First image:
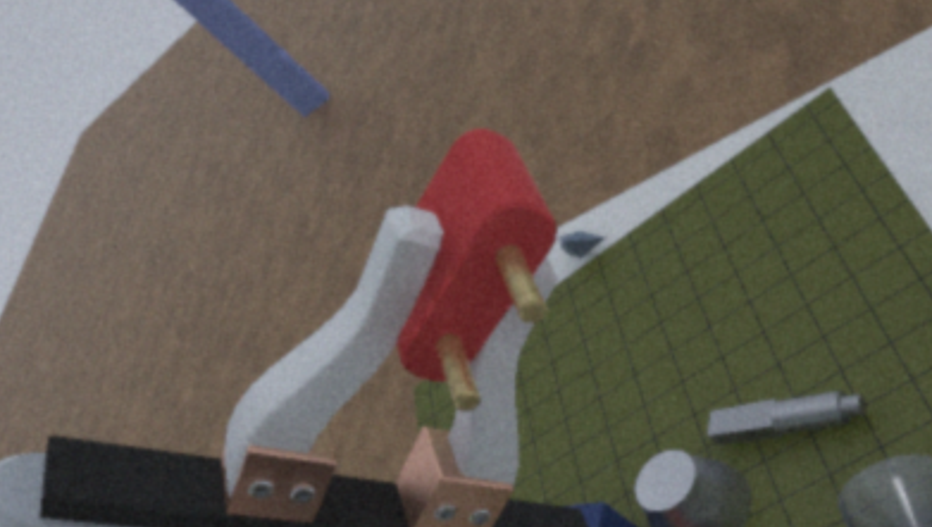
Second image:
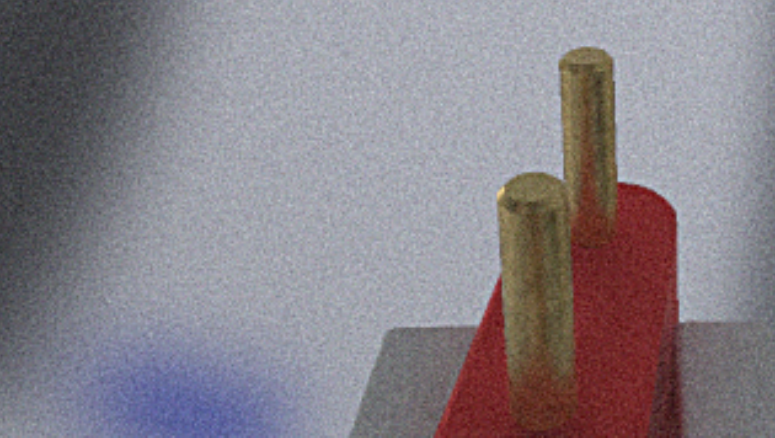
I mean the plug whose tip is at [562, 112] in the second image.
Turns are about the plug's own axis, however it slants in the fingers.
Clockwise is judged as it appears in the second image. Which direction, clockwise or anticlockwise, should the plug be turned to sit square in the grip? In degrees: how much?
8° anticlockwise
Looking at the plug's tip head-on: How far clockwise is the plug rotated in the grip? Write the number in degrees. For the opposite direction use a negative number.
8
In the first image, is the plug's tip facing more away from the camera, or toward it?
toward
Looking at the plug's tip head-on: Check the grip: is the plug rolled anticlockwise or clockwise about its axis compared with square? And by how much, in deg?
8° clockwise
